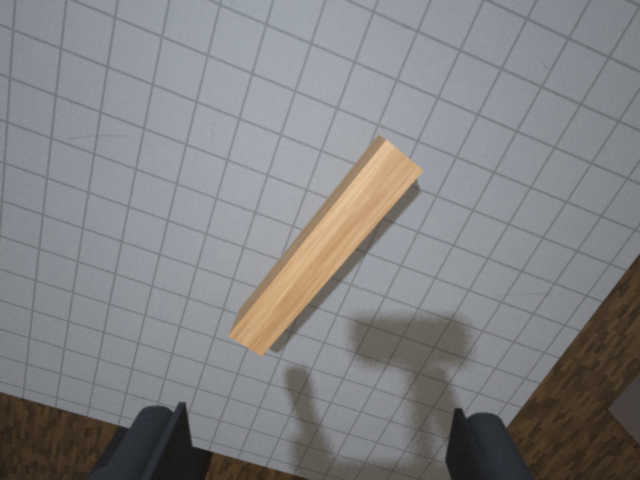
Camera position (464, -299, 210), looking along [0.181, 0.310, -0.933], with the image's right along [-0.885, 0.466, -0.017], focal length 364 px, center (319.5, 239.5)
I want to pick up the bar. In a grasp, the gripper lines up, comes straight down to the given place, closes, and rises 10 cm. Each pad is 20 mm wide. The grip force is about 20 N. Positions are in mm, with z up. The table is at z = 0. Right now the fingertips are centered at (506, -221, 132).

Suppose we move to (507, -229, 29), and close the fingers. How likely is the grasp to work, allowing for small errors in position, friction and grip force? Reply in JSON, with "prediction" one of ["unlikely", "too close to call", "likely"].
{"prediction": "too close to call"}
